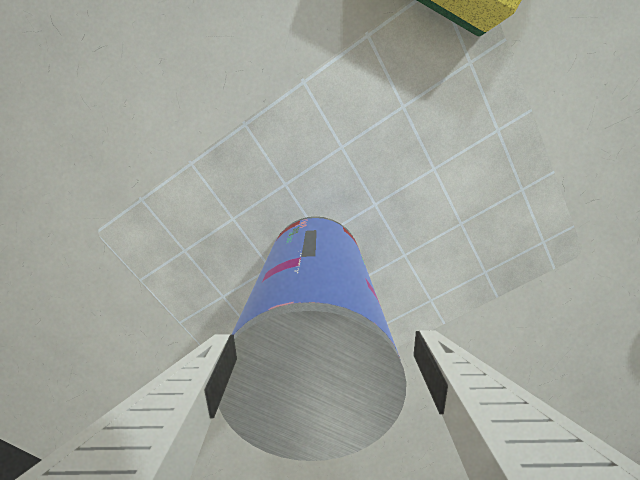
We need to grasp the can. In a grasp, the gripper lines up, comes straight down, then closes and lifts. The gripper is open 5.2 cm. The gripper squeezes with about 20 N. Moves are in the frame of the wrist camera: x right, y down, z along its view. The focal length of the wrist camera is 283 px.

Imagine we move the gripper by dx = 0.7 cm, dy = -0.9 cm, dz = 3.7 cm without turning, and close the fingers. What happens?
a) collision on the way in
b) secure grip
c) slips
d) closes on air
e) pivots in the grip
a
